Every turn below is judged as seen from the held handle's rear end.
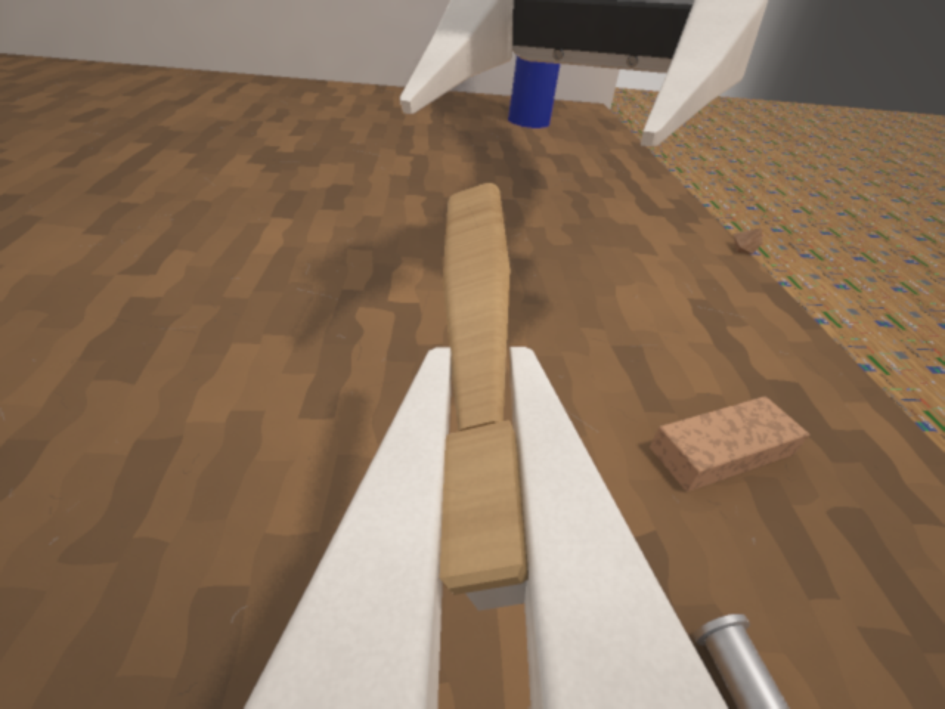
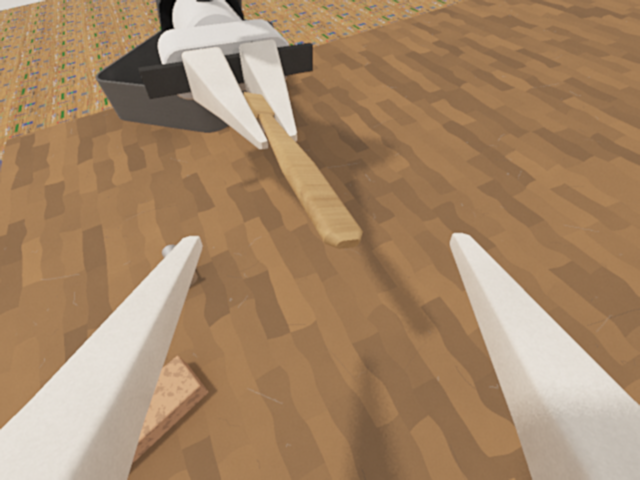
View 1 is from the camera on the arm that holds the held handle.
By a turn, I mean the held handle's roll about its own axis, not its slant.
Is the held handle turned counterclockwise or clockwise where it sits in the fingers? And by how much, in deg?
Counterclockwise, 17.8°
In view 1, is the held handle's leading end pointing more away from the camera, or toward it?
Away
